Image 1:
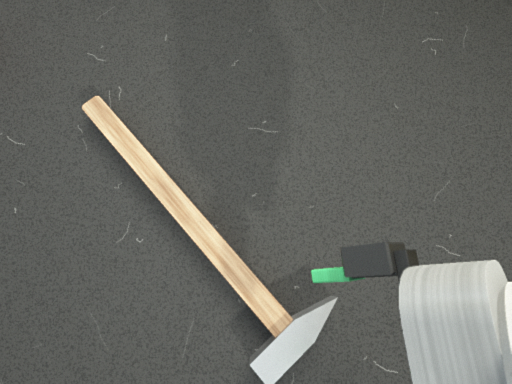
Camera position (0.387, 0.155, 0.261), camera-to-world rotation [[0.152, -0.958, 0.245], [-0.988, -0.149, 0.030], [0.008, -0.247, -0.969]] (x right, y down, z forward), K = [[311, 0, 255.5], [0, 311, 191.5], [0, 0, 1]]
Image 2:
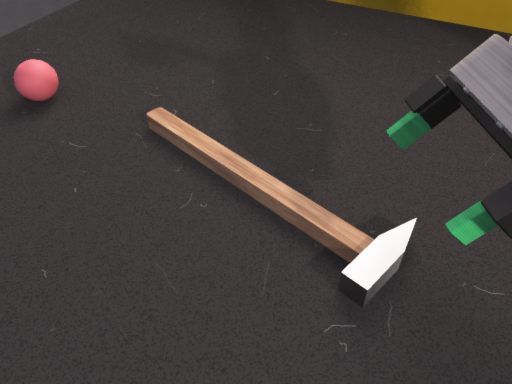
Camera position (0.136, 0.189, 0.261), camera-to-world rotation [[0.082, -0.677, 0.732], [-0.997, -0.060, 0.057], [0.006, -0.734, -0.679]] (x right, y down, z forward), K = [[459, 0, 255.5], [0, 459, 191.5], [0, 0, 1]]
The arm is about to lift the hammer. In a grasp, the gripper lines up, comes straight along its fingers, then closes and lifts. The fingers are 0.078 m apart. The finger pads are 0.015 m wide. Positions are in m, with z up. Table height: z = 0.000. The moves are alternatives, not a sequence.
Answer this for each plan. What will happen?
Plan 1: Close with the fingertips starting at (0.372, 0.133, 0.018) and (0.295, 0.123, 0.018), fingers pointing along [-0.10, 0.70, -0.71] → It slips out of the fingers as they lift.
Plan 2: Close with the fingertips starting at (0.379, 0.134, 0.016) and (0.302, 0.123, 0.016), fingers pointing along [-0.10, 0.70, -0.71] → It slips out of the fingers as they lift.
